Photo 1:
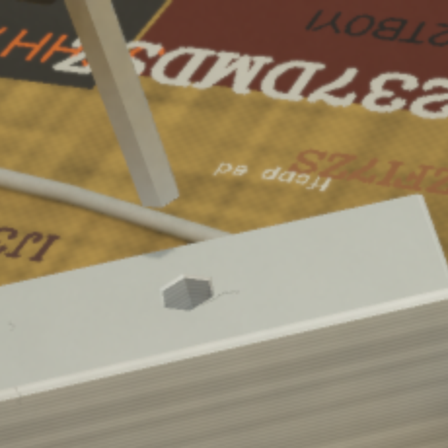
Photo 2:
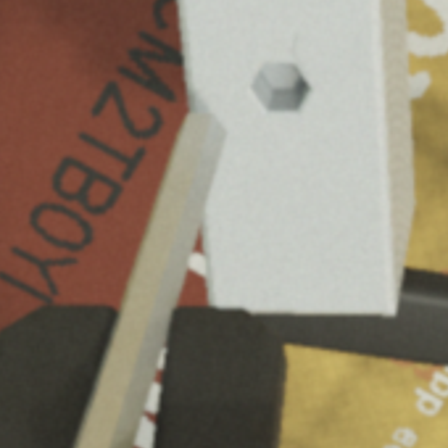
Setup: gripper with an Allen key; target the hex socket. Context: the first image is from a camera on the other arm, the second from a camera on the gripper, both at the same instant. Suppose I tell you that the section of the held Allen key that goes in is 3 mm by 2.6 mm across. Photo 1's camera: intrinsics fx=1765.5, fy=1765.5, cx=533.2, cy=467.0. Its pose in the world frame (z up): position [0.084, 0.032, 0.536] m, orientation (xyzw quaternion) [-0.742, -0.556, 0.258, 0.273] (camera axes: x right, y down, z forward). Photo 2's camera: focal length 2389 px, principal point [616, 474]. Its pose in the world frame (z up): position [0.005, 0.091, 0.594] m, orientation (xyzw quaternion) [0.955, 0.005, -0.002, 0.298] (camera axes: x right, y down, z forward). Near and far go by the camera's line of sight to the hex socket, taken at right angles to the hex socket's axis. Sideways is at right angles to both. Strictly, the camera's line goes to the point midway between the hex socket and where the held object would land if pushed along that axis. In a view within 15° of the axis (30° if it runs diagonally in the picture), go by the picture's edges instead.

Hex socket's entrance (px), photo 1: [186, 292]
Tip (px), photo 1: [160, 197]
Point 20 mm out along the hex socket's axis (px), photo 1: [115, 46]
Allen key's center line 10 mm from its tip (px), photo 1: [115, 75]
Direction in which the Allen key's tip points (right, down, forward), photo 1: [0.15, 0.69, 0.71]
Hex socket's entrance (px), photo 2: [279, 89]
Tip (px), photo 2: [203, 130]
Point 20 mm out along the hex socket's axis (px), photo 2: [232, 245]
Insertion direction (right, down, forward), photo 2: [0.01, -0.57, 0.82]
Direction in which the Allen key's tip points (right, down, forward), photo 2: [0.02, -0.62, 0.78]
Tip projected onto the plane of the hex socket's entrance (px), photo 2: [217, 90]
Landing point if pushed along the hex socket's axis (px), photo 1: [178, 259]
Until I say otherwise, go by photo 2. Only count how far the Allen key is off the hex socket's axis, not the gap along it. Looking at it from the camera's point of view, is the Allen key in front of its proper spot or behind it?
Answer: behind
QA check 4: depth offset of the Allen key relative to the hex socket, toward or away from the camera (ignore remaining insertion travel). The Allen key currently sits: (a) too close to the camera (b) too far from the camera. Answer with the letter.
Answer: b
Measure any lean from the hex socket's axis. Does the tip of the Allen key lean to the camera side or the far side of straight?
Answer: It leans to the camera side, by 4°.
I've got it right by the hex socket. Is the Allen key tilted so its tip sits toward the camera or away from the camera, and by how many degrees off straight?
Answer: Tip toward the camera, 4°
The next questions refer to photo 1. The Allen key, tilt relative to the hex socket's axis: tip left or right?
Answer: Right
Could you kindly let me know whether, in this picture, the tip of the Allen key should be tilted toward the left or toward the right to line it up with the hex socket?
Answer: The tip should be tilted toward the left.
